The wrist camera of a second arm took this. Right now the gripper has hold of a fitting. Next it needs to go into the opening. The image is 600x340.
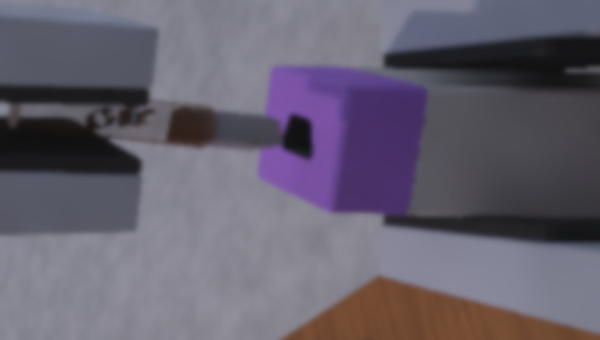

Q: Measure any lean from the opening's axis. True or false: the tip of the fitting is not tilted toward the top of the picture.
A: True

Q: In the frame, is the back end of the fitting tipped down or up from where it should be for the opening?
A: up

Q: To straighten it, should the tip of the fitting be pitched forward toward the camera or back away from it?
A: The tip should be pitched back away from the camera.

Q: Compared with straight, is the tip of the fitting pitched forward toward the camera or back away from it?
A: The tip is pitched forward toward the camera.

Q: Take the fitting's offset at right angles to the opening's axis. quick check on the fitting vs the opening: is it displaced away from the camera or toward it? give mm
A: toward the camera, 7.6 mm

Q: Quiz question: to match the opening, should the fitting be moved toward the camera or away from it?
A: Away from it

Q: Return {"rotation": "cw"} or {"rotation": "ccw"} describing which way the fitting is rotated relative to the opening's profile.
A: {"rotation": "ccw"}

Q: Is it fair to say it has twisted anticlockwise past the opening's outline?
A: Yes

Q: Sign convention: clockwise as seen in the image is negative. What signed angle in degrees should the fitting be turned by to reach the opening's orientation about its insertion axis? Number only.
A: -16
